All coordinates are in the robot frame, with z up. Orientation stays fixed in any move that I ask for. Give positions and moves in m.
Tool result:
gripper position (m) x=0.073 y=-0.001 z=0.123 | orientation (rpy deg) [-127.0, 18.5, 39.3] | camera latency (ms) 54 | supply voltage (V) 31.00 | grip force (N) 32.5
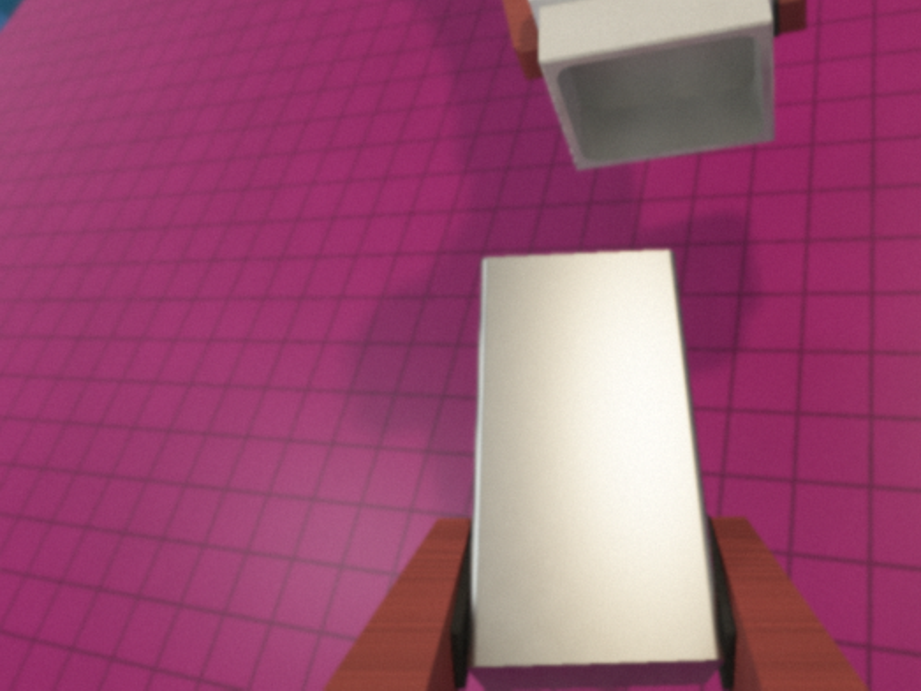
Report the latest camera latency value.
54 ms
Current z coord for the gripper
0.123
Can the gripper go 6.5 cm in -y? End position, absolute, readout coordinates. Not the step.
x=0.073 y=-0.066 z=0.123
